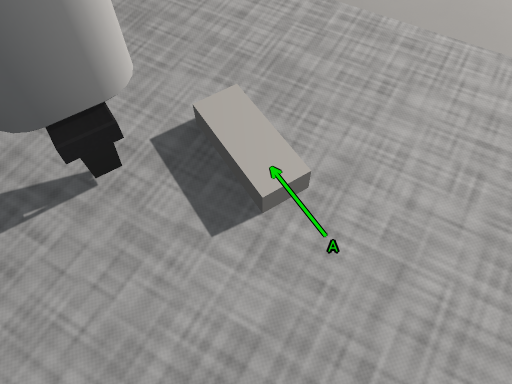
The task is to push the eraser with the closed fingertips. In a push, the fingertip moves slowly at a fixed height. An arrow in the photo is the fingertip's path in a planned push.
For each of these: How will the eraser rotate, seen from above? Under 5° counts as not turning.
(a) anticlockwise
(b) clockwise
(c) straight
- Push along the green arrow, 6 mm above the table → c
